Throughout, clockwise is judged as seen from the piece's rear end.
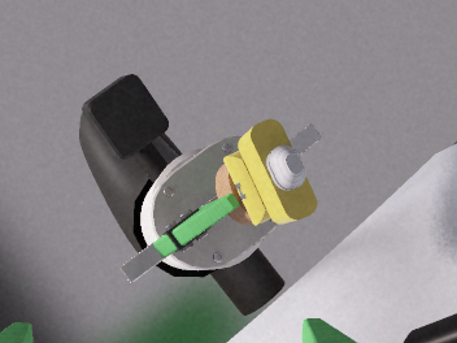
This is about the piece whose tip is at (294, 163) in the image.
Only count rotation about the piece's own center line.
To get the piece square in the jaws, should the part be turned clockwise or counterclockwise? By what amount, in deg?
Clockwise, 12°
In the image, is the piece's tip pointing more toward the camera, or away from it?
Toward
